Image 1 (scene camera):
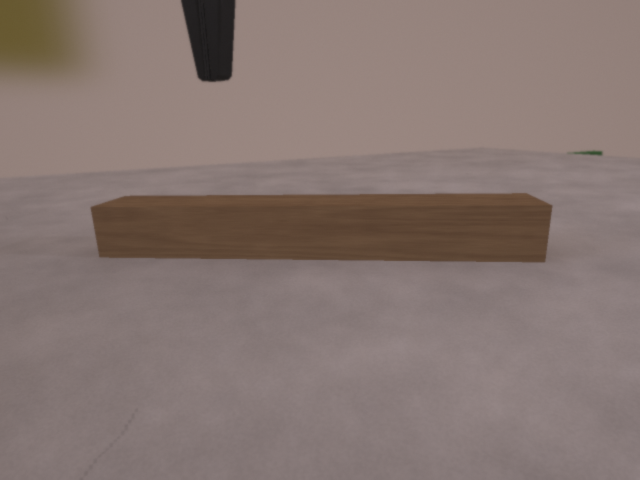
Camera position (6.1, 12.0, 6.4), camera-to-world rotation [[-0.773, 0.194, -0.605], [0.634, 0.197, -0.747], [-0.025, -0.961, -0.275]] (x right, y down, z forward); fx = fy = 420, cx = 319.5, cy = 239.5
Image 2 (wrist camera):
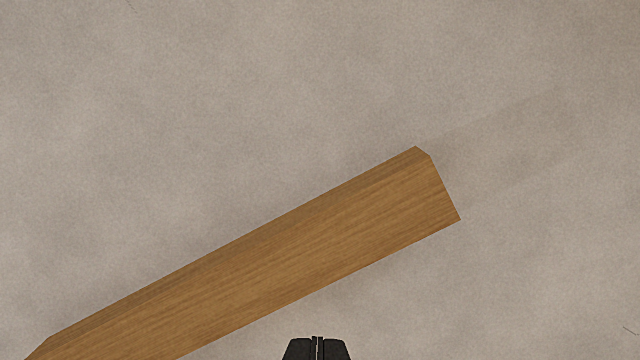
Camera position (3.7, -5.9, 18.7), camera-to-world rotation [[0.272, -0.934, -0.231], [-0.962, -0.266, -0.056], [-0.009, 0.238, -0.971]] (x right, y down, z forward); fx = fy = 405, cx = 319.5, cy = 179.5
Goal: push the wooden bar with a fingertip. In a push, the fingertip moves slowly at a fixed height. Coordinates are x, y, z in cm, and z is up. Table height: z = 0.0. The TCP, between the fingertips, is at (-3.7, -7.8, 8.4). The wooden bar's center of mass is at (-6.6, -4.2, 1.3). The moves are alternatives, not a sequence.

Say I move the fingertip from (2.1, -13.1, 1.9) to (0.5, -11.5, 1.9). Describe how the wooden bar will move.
It slides along with almost no turn.

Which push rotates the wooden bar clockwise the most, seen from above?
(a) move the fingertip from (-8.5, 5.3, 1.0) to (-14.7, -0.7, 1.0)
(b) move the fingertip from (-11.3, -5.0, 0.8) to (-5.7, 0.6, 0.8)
(b)

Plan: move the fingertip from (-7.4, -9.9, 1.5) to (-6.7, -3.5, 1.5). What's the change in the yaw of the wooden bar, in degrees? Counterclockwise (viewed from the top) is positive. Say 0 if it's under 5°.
0

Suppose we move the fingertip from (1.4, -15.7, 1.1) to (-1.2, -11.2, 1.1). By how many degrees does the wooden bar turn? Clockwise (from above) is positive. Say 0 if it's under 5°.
0

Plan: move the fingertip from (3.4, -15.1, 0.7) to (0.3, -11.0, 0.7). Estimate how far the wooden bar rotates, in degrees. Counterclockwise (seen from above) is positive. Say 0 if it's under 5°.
0

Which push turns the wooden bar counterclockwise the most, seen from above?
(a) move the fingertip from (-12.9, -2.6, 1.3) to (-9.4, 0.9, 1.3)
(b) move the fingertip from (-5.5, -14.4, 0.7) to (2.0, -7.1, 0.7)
(b)

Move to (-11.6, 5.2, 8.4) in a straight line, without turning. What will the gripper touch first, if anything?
Nothing
